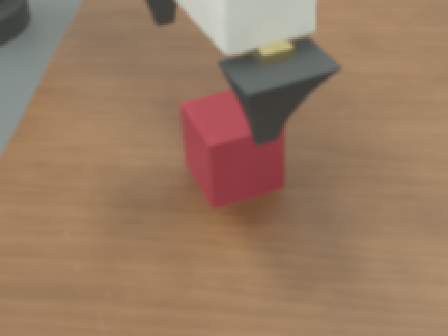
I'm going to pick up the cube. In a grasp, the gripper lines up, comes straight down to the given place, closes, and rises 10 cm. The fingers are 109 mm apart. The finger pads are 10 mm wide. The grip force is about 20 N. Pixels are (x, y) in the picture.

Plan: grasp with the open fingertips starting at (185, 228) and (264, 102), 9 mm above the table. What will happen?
It's held firmly, and lifts cleanly.
